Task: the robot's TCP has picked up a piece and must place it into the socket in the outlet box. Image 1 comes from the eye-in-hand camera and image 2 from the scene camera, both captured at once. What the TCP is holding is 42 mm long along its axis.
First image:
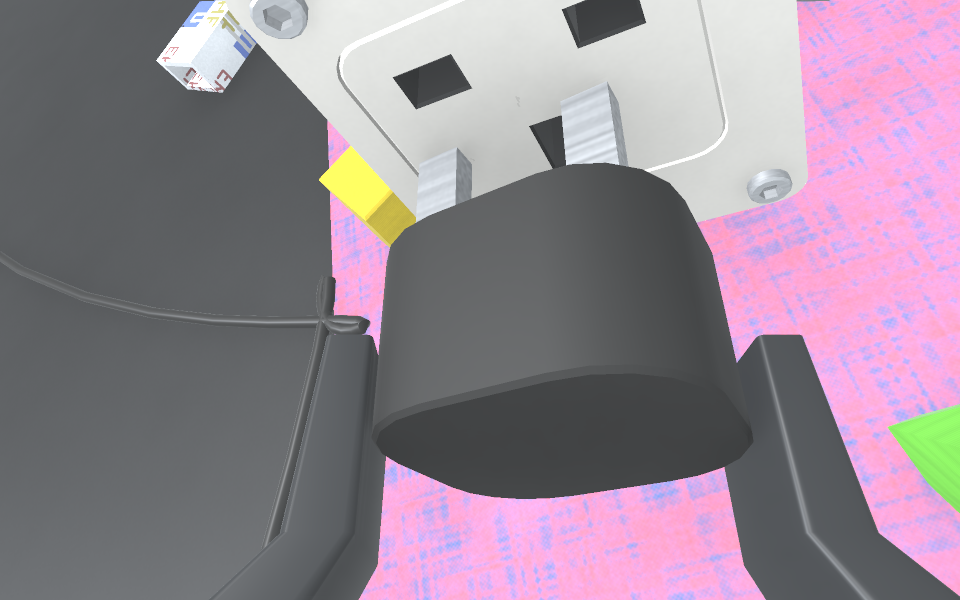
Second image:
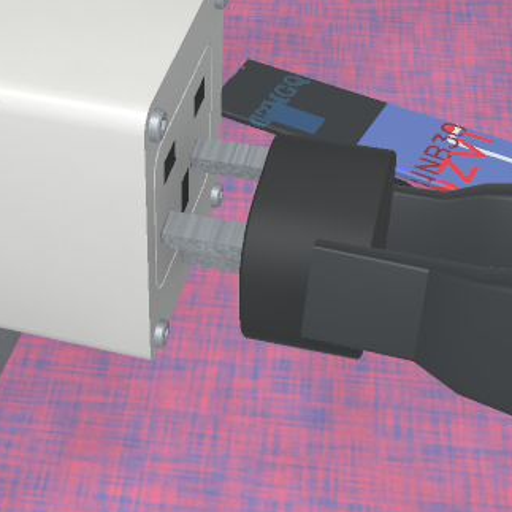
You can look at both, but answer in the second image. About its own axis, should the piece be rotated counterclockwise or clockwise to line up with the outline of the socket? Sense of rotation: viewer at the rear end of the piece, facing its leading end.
clockwise
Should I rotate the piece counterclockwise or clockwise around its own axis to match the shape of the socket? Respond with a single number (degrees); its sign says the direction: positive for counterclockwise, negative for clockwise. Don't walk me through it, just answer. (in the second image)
-5.7
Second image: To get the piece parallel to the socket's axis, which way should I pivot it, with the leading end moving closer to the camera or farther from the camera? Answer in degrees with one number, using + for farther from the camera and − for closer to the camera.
-0.8
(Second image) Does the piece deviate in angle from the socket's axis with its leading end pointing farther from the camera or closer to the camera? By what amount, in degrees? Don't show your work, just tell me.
farther, 0.8 degrees
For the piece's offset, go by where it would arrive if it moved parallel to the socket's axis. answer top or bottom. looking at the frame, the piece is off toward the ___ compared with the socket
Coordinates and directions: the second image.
bottom
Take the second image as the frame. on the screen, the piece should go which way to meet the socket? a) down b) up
b
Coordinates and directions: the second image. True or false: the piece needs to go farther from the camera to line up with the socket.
False
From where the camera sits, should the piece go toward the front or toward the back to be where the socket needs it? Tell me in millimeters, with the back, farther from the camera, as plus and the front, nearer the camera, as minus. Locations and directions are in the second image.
-5 mm
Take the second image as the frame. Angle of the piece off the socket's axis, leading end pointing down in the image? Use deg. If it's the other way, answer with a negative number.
0.9
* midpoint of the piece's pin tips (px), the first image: [544, 172]
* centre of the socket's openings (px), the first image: [542, 105]
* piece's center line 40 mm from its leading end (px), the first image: [562, 436]
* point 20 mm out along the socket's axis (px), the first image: [552, 230]
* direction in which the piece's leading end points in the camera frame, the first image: [0.00, -0.85, 0.52]
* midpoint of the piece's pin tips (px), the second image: [181, 221]
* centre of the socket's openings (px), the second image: [184, 165]
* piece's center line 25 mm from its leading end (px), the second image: [297, 241]
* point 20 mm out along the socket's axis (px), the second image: [279, 182]
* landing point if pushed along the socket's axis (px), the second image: [179, 220]
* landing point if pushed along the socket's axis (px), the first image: [544, 170]
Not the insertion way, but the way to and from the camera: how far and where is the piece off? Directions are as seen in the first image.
13 mm too far from the camera
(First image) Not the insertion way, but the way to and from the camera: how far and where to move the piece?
13 mm closer to the camera
